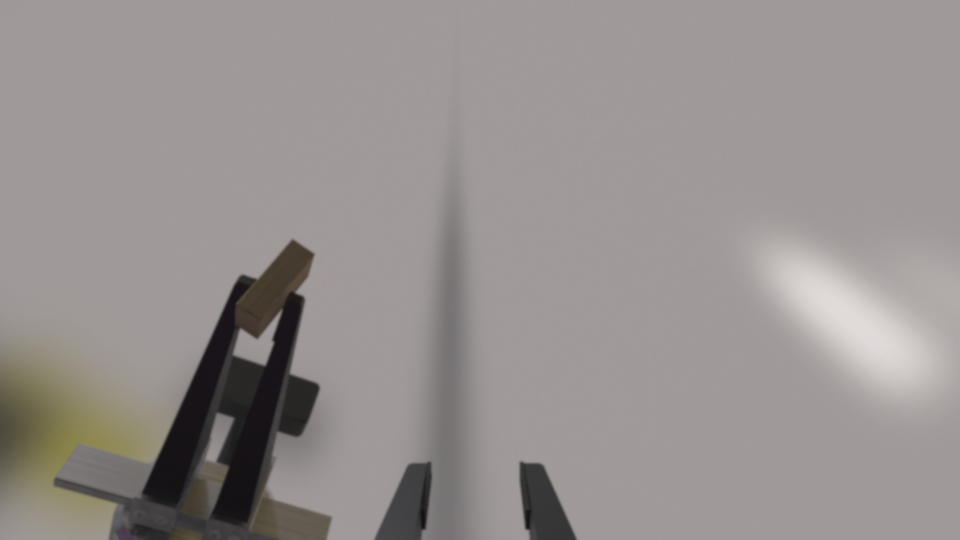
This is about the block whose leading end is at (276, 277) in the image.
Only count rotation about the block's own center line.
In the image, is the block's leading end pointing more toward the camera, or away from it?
Toward
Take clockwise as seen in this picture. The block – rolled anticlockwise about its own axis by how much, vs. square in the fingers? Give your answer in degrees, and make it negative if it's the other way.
-15
